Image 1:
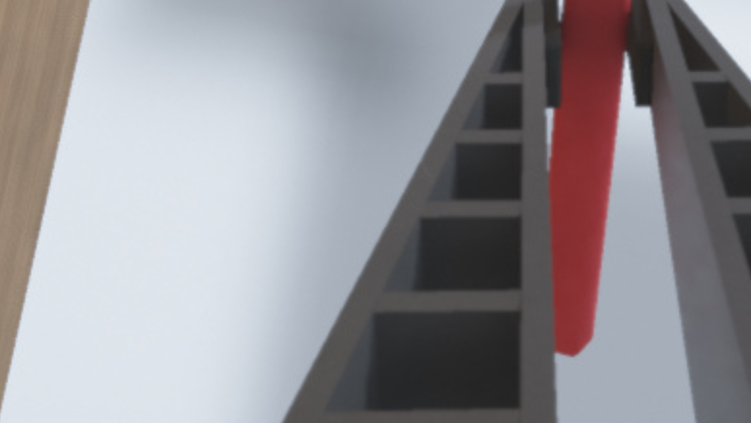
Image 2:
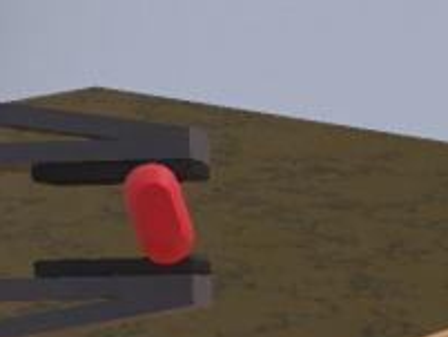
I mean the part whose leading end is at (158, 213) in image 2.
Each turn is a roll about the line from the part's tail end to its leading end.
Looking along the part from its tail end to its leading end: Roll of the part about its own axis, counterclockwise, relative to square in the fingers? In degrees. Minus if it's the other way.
-17
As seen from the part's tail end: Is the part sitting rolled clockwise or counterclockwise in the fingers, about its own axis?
Clockwise
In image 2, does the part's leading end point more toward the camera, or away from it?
Toward
